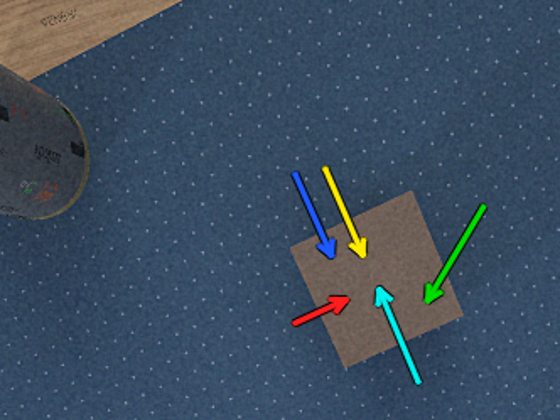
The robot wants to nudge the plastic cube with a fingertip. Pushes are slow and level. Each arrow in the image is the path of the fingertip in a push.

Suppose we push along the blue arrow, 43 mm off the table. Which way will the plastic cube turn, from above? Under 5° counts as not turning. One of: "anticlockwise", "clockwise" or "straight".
anticlockwise
